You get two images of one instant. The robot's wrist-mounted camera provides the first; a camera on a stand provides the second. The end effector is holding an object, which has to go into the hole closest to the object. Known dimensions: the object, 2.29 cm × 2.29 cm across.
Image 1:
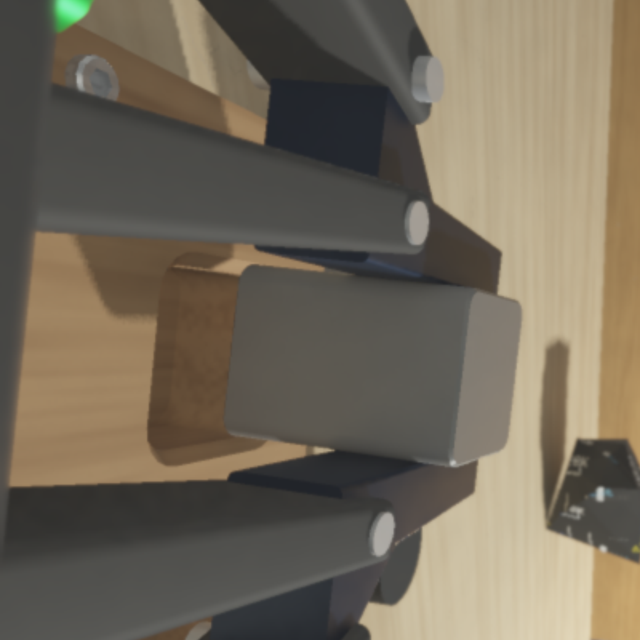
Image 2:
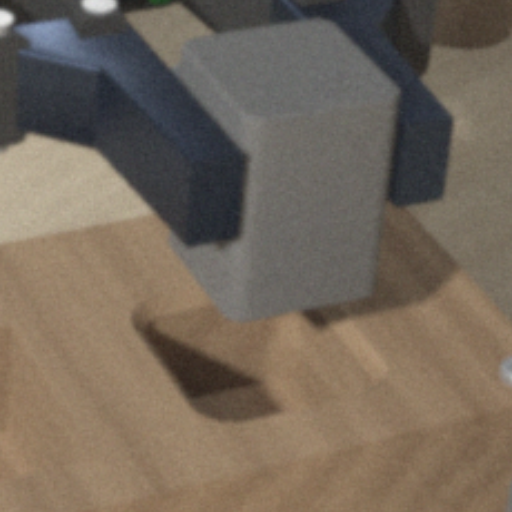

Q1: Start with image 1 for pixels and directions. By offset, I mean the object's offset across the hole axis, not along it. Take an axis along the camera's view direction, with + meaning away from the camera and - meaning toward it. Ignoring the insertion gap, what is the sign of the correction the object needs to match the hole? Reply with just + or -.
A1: +

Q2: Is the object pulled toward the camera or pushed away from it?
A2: pulled

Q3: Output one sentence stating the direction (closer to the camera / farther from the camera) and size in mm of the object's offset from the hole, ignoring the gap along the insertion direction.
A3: The object is 3.3 mm closer to the camera.

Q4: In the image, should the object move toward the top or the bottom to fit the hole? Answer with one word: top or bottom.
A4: bottom

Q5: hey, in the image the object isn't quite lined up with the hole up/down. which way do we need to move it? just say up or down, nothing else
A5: down

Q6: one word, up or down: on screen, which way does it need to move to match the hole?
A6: down

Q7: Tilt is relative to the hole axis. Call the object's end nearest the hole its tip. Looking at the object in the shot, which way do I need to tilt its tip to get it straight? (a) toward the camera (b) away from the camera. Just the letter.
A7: a

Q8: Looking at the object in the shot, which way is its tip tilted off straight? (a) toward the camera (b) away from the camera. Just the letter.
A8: b

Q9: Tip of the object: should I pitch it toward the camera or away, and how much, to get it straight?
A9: Toward, 2°
